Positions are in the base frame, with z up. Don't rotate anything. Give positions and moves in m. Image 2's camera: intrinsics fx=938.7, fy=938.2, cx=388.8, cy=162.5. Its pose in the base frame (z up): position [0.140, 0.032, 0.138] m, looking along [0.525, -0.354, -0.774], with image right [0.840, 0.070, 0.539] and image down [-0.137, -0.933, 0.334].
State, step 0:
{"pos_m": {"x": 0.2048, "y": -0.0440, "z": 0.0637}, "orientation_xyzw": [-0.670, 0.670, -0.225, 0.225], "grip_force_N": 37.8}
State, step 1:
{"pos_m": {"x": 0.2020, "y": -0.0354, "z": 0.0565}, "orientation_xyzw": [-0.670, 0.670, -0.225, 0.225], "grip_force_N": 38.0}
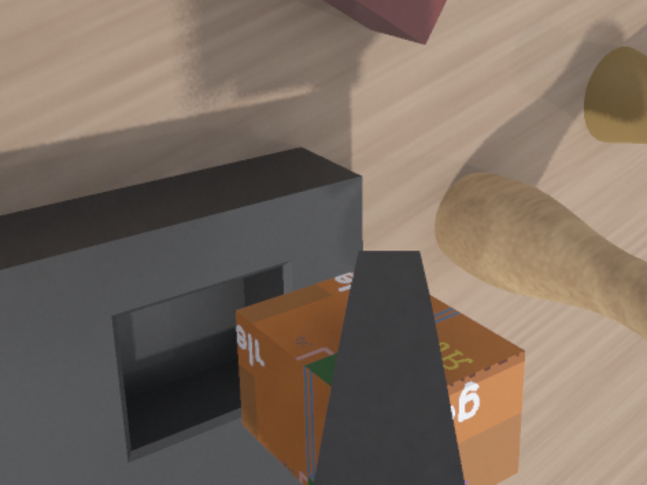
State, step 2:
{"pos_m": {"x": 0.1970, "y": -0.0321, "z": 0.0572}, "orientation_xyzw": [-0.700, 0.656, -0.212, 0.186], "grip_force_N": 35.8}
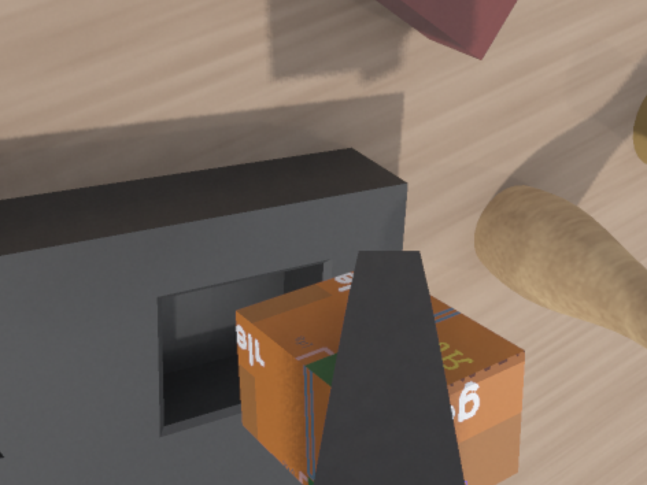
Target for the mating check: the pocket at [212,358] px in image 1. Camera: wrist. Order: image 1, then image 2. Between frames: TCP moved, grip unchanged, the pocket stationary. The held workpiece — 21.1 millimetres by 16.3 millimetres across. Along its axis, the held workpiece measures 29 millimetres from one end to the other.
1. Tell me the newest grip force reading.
35.8 N
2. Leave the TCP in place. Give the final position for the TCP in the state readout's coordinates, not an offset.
{"x": 0.1970, "y": -0.0321, "z": 0.0572}
